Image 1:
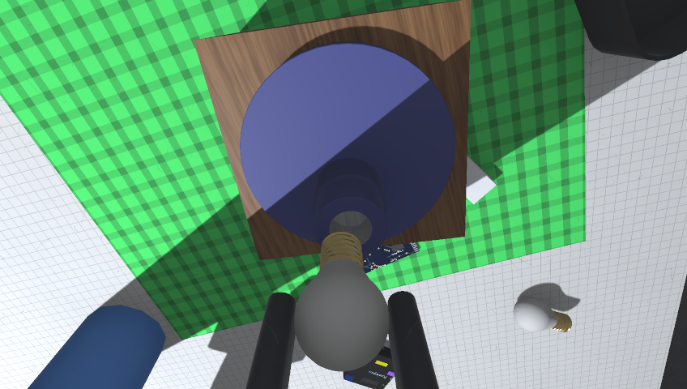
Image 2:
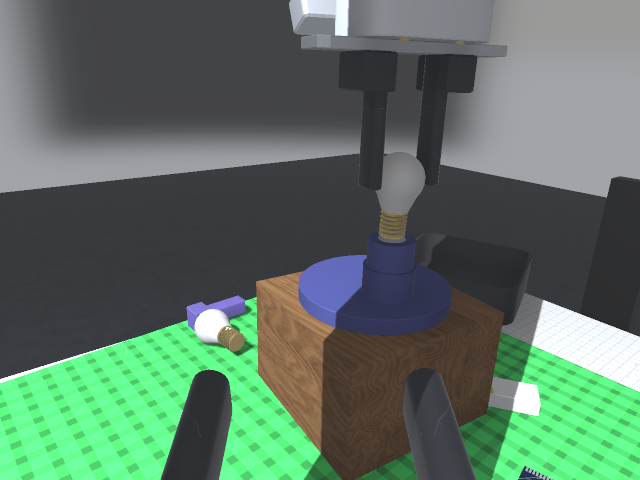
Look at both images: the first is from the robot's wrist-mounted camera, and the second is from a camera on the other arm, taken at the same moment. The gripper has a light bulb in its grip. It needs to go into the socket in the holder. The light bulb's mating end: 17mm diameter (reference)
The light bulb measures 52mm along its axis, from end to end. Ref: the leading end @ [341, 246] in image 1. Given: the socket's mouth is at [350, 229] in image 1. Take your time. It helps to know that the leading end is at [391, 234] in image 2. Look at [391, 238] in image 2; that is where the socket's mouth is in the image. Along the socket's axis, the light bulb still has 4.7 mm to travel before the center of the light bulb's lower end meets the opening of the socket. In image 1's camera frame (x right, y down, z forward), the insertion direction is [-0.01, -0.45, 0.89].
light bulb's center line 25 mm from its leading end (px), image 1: [341, 292]
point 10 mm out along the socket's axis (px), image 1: [351, 243]
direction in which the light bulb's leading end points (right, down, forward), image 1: [-0.01, -0.52, 0.85]
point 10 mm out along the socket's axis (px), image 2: [393, 223]
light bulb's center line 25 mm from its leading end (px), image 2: [396, 196]
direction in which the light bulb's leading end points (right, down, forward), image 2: [-0.06, 0.92, 0.40]
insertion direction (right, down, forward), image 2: [-0.02, 0.94, 0.34]
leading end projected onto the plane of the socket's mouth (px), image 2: [391, 241]
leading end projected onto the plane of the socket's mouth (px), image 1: [341, 240]

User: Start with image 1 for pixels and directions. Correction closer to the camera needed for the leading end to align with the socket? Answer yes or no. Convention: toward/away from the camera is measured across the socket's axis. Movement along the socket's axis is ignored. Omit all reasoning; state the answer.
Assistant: yes

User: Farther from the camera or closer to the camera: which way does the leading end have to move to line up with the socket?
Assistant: closer

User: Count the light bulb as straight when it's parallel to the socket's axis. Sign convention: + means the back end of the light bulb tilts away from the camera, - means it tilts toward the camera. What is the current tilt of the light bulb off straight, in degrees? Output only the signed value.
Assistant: +4

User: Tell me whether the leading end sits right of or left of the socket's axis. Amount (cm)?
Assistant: 0.41 cm left

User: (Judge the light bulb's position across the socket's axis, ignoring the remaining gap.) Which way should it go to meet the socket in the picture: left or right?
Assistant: Right

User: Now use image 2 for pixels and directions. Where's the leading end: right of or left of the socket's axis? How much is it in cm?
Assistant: 0.04 cm left
